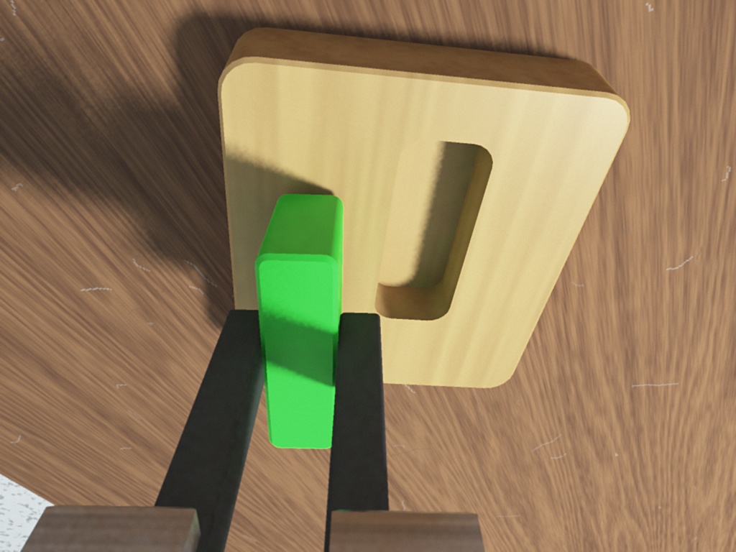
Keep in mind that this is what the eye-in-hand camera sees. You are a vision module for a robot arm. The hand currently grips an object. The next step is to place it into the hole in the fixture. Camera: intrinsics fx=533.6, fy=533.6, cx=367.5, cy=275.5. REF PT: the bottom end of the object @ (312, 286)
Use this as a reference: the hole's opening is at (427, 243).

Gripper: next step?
Swing the object's tail end 12 deg further from the camera, pivoting on its leading end. Twist it 4 deg clockwise, as seen from its tail end. Shift the object 30.0 mm to the right and 7.7 mm nearer to the camera. Then slide it straight in.
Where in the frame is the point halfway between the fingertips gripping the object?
(305, 333)
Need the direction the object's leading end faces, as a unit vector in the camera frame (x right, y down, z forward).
[-0.01, -0.51, 0.86]
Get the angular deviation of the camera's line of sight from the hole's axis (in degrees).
39
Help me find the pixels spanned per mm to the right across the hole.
3.9
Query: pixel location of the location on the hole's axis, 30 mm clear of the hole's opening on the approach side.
(441, 330)
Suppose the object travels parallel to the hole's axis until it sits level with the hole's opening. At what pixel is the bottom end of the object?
(313, 269)
